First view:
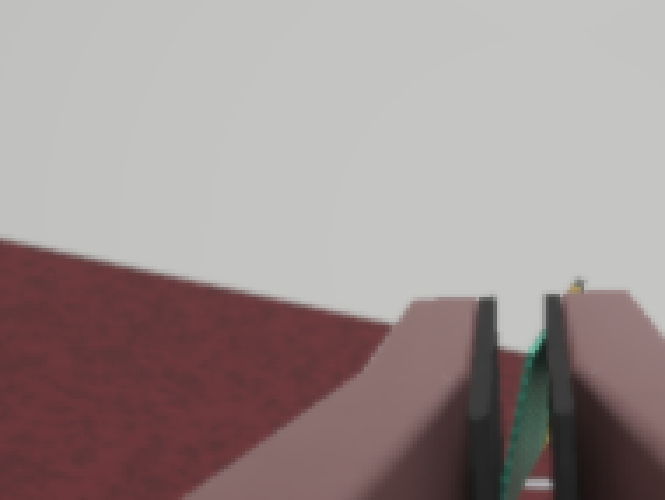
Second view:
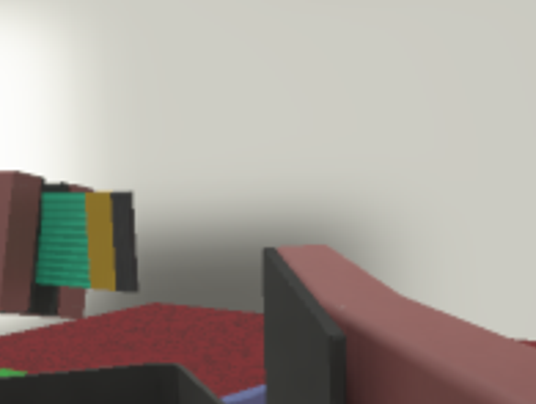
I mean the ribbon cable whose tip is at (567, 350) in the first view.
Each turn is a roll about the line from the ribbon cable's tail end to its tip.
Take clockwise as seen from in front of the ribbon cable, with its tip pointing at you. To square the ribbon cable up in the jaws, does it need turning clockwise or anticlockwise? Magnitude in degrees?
Clockwise, 13°

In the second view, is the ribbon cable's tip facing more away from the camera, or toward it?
Toward

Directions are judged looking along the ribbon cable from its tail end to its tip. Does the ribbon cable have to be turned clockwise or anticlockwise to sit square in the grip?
Anticlockwise
